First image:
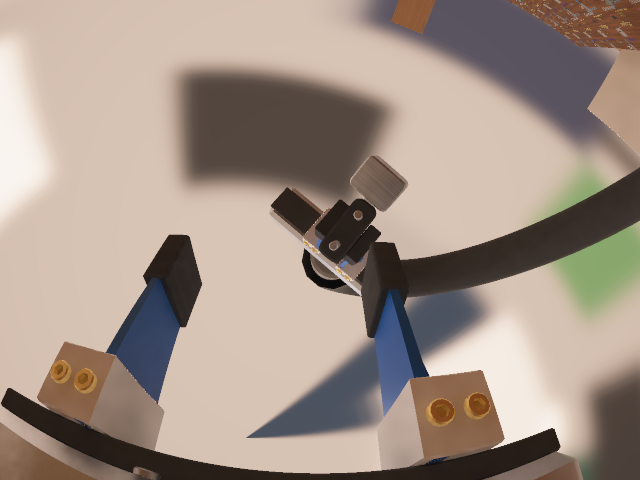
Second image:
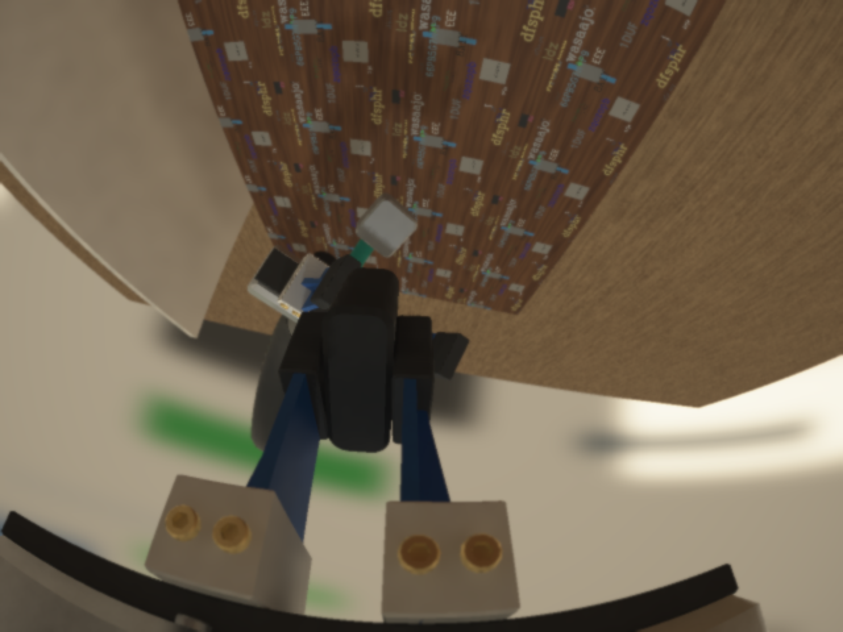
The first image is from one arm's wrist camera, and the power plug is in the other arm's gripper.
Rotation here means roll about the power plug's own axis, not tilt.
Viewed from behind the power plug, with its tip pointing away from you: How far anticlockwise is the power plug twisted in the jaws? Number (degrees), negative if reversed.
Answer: -1
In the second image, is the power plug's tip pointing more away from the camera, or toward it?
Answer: Away
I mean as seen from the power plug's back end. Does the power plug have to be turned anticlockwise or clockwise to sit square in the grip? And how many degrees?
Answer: Anticlockwise, 1°
